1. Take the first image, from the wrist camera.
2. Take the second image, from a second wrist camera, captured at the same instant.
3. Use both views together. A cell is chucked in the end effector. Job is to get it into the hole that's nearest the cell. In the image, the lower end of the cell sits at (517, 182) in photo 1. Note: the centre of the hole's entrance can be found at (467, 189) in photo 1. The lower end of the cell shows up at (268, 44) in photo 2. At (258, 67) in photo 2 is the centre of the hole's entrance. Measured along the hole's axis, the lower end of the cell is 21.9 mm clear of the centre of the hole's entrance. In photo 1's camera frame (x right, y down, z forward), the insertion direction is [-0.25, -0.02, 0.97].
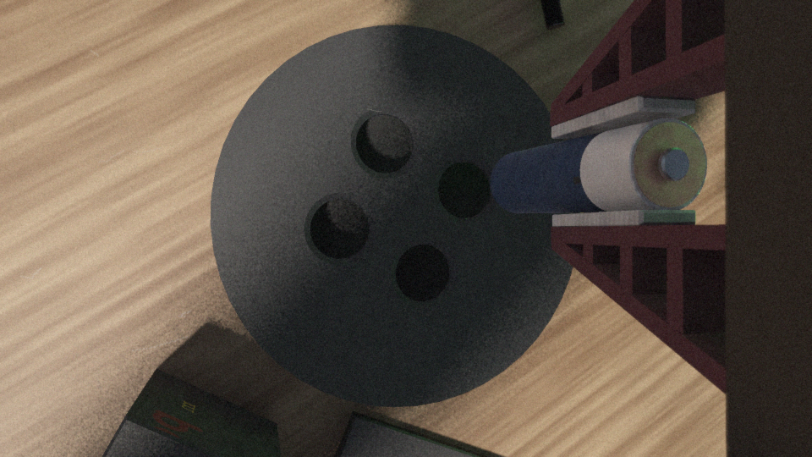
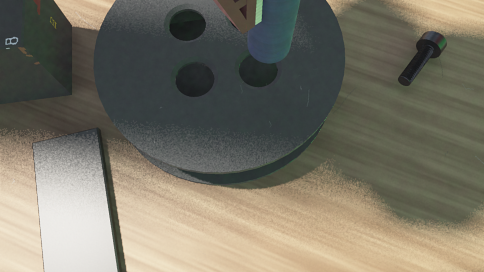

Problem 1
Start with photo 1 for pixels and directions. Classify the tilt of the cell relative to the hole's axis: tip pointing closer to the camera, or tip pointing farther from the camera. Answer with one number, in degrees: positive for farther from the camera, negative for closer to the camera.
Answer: -1
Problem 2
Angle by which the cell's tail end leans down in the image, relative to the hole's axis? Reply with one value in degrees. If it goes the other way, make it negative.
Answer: 1
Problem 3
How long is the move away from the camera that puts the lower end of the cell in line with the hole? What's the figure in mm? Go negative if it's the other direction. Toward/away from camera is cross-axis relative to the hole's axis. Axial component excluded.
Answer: -4.2
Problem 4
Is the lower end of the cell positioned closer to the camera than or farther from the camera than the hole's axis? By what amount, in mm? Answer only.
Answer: 4.2 mm farther
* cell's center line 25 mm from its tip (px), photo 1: (577, 175)
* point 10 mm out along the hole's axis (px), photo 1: (481, 187)
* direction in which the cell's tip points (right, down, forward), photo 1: [-0.28, -0.03, 0.96]
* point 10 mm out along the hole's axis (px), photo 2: (259, 54)
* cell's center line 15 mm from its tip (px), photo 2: (271, 18)
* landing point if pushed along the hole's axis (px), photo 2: (265, 75)
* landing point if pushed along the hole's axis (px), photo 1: (481, 188)
